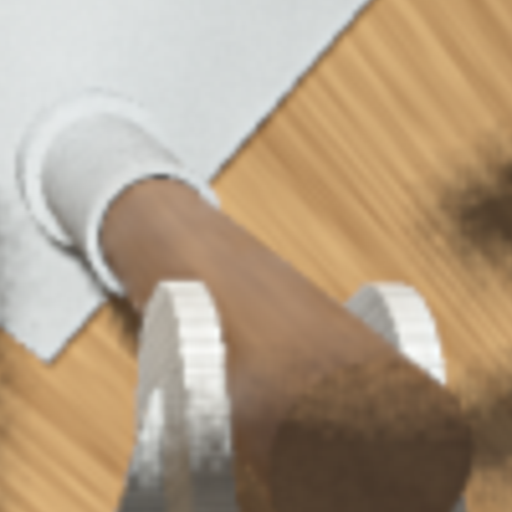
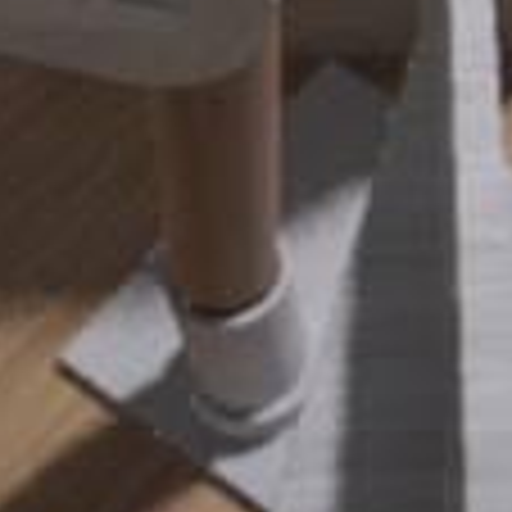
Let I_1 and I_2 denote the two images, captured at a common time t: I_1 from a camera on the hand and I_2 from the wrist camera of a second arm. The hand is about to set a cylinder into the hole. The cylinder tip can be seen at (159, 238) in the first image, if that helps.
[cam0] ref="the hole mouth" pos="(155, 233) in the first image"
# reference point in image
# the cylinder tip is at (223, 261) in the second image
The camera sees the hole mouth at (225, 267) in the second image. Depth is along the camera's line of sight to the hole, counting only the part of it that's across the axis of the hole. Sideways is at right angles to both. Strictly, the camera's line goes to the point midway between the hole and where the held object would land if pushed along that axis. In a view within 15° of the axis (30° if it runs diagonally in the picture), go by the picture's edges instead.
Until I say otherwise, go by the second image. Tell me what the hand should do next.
Tilt the cylinder's rear end 7° left and 4° closer to the camera, pivoting on its tip. Then guide it straight in.

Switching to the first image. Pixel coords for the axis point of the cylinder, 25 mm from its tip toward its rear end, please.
(203, 285)

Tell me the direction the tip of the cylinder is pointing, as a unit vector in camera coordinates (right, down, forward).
[-0.13, -0.32, 0.94]

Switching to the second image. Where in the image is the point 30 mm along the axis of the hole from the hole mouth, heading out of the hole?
(186, 141)

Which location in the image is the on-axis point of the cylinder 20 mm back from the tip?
(218, 164)

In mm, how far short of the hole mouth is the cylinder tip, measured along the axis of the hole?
1.5 mm

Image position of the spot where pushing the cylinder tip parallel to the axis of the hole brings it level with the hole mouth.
(225, 267)

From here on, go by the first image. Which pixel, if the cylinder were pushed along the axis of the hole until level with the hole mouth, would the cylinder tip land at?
(155, 234)
